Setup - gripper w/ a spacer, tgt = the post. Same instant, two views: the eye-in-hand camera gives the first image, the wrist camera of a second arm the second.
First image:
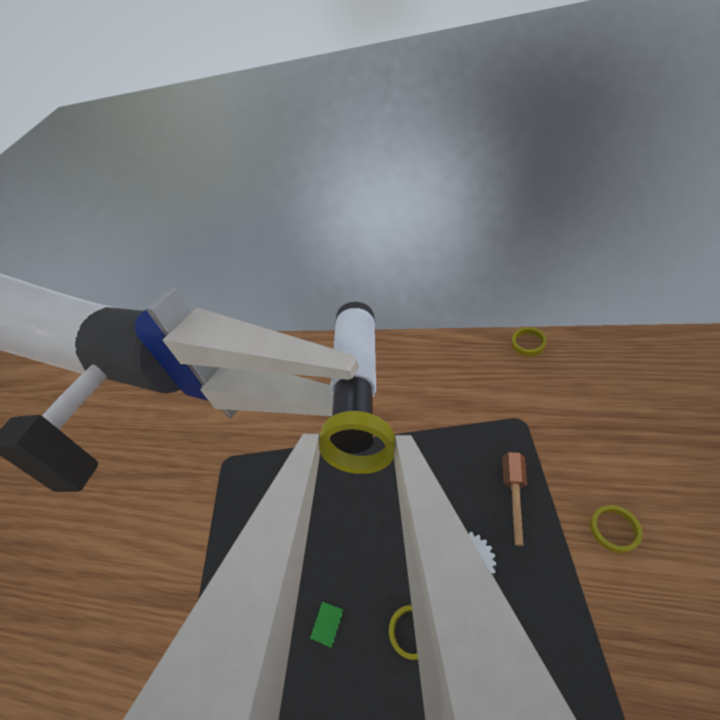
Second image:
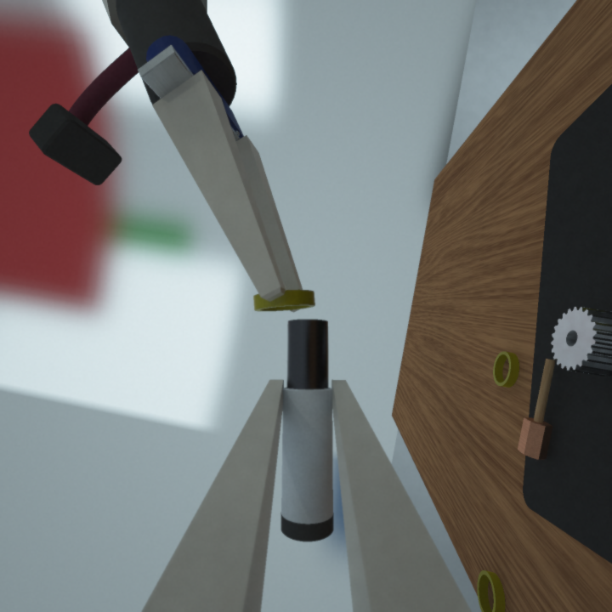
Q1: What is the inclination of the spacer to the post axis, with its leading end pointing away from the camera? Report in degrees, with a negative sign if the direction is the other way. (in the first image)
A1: +3
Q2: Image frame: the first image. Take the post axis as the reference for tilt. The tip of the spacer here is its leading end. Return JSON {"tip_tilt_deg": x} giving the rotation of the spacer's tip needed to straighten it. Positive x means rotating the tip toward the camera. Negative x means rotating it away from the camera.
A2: {"tip_tilt_deg": 3}
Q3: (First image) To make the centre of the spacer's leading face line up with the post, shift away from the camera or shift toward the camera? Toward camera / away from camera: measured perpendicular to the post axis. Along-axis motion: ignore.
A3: away
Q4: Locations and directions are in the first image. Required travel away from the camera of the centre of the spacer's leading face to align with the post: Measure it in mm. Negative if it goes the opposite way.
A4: +13.9
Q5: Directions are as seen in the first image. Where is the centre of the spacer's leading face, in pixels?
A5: [358, 436]
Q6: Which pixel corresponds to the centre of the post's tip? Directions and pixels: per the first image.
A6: [351, 440]
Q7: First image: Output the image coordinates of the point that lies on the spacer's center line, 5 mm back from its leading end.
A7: [356, 445]
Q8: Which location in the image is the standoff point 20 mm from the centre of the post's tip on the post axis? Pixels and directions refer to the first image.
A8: [350, 476]
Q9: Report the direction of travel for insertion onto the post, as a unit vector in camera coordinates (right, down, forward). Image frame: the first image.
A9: [0.01, -0.69, 0.72]
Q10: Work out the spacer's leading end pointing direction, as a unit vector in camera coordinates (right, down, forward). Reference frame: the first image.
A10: [0.11, -0.64, 0.76]
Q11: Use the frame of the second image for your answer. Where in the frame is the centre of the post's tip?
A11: [307, 321]
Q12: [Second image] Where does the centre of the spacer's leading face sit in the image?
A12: [285, 308]
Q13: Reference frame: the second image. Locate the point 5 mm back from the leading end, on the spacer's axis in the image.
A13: [284, 299]
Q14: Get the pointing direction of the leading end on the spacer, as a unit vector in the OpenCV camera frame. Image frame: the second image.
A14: [0.08, 0.99, -0.06]
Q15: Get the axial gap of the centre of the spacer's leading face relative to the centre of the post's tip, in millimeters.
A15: 8.1
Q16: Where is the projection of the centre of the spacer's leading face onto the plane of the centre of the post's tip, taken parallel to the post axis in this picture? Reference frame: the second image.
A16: [284, 323]
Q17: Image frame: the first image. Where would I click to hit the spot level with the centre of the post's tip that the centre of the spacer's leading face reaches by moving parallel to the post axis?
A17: [358, 422]
